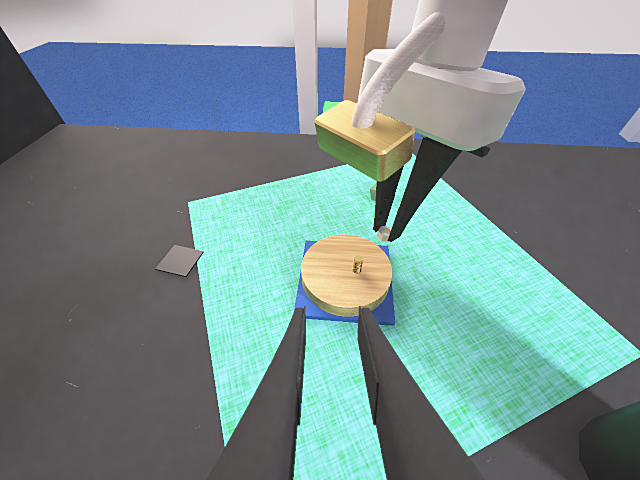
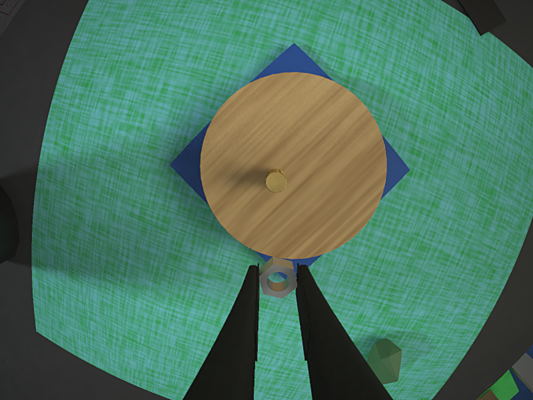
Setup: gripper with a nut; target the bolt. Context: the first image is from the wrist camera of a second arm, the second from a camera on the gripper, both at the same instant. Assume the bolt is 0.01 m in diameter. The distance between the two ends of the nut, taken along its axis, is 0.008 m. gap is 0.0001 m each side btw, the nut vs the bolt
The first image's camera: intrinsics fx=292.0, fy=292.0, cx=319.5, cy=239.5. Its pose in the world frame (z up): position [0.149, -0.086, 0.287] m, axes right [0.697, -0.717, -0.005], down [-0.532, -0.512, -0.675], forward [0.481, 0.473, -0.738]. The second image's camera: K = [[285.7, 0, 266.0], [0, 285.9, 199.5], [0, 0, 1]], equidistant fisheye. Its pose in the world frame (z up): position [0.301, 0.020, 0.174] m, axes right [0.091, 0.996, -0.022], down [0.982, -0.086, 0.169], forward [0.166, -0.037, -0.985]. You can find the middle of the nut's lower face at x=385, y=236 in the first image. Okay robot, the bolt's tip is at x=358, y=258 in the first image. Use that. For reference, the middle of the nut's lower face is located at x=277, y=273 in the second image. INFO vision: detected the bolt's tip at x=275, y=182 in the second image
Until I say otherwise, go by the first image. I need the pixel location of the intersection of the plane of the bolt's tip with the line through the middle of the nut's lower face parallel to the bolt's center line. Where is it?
x=384, y=237
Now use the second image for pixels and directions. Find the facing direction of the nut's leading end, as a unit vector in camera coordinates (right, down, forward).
[0.00, -0.22, 0.98]
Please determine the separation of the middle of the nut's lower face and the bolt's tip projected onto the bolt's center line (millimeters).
2.1
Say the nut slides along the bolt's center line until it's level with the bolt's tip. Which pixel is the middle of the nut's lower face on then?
x=277, y=271
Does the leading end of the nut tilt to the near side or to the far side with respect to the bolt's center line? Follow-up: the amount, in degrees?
3 degrees to the near side
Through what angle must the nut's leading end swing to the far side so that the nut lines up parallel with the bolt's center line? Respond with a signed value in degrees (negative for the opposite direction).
+3
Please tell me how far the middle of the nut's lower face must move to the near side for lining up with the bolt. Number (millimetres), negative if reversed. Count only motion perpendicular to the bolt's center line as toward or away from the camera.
+43.0
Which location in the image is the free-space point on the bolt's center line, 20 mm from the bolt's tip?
x=276, y=187
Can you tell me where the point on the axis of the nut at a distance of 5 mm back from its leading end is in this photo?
x=278, y=278
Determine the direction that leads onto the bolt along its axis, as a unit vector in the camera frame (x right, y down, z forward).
[0.02, -0.17, 0.99]
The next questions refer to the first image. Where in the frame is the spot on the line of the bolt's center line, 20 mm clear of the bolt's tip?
x=360, y=245
